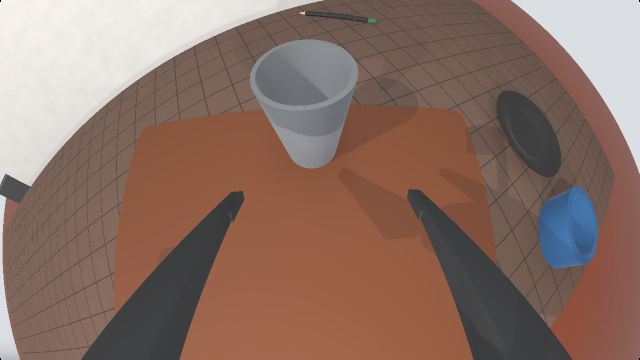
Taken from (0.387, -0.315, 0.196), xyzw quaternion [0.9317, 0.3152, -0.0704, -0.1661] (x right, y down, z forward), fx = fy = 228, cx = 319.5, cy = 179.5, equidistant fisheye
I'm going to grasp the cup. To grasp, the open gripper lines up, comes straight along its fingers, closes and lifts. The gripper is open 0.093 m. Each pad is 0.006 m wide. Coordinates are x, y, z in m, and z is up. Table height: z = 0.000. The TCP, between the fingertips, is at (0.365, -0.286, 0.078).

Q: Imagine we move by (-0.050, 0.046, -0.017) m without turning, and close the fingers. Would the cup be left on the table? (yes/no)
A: no
